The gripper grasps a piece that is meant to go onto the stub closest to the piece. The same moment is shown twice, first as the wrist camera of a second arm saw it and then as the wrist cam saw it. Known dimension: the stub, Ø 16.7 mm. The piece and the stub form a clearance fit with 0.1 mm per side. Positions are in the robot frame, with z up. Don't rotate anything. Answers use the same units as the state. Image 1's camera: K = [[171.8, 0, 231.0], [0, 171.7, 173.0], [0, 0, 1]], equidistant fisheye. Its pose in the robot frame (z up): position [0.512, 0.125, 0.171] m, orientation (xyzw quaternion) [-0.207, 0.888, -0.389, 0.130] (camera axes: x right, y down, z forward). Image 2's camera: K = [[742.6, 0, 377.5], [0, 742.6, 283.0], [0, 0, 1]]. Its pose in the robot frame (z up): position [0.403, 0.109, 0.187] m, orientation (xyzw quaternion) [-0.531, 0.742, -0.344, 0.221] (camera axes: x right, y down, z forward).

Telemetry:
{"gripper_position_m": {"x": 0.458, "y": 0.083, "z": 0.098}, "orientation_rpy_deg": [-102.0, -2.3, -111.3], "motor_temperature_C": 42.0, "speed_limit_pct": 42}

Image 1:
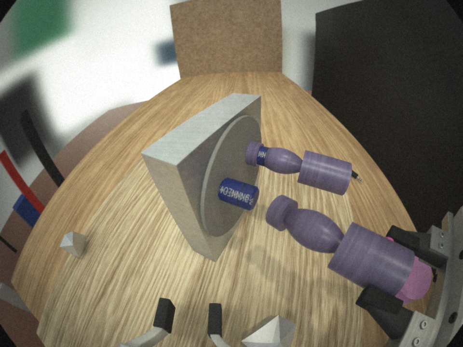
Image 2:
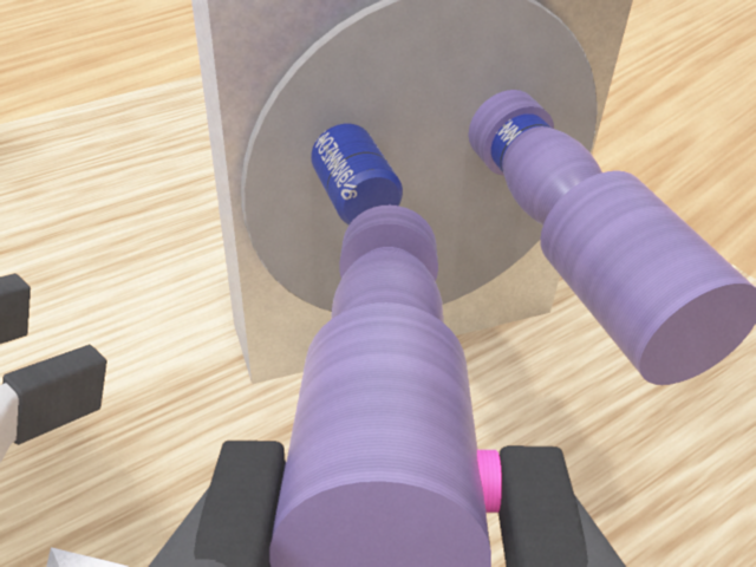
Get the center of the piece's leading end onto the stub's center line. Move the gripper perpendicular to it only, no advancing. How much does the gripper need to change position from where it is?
{"x": 0.000, "y": -0.001, "z": 0.002}
